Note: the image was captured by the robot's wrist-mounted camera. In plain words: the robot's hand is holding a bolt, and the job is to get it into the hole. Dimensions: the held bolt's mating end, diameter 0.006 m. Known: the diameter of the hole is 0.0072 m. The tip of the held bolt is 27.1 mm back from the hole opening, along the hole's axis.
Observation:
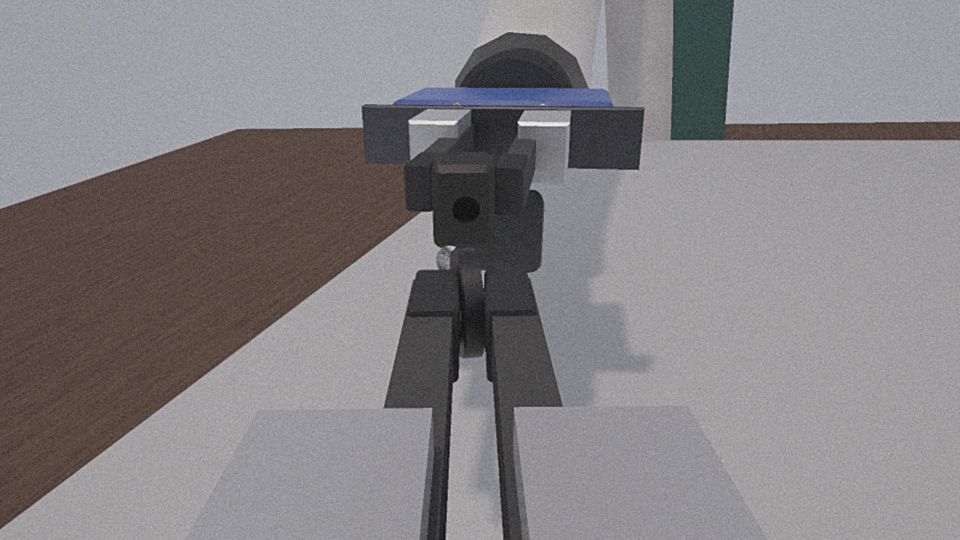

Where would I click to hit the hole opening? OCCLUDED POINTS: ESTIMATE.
(466, 210)
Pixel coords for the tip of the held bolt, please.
(449, 258)
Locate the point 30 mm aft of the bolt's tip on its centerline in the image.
(472, 318)
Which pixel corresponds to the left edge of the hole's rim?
(452, 209)
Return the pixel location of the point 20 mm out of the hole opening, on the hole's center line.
(465, 235)
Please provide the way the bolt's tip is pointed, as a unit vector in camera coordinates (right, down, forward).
[-0.17, -0.36, 0.92]
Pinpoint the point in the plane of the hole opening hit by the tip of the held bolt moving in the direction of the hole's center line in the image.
(452, 220)
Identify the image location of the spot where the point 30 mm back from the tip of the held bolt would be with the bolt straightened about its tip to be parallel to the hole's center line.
(443, 319)
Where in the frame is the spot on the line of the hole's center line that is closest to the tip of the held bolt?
(465, 245)
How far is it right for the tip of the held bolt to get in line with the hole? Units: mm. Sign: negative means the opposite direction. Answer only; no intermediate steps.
3
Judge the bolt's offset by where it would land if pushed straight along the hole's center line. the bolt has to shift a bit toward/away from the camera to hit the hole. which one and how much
toward, 3 mm
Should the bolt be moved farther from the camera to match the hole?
No
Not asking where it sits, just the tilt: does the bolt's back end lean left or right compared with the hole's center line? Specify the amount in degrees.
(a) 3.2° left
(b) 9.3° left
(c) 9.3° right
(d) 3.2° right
c
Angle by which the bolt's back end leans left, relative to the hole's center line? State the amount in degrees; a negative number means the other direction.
-9.3
